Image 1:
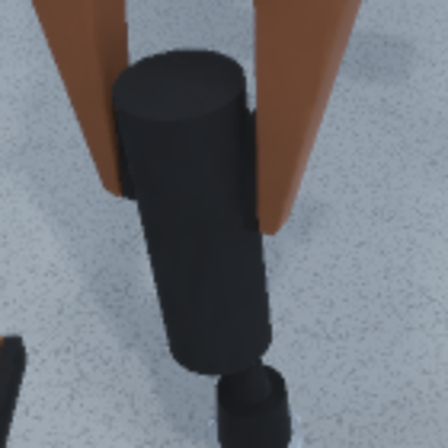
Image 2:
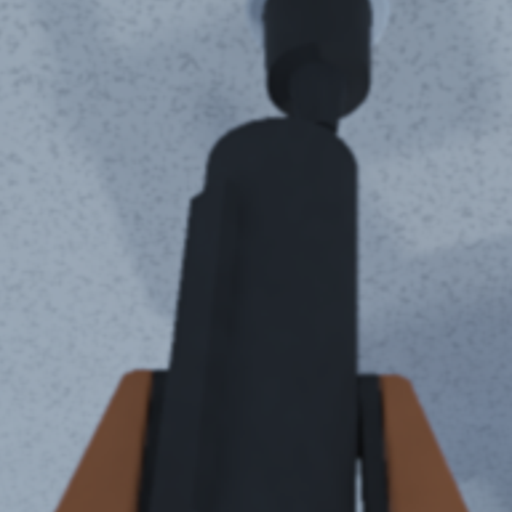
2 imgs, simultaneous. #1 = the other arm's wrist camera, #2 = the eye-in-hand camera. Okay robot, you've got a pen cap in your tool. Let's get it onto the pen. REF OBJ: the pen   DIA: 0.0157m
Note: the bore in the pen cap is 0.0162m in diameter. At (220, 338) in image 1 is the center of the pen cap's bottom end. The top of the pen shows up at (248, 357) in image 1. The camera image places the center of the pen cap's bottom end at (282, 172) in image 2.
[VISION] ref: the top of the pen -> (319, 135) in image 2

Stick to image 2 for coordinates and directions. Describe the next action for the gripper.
Tilt the pen cap's rear end 2° right, pivoting on its leading end. Move the pen cap 5 mm right and 1 mm closer to the camera. Then push it straight on.
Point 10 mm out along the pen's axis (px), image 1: (244, 322)
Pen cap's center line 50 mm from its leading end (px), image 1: (182, 107)
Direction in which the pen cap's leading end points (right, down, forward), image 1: [0.08, 0.70, 0.71]
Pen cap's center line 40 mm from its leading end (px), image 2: (265, 447)
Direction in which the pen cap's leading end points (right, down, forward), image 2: [0.06, -0.82, 0.57]
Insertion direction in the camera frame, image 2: [0.02, -0.82, 0.57]
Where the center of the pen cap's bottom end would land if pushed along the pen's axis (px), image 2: (282, 142)
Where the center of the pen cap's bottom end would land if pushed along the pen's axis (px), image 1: (222, 356)
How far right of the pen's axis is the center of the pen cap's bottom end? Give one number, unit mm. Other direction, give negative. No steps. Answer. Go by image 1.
-5
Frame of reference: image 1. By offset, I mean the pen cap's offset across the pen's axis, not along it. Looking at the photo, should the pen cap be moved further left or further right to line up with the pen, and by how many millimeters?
Further right, 5 mm
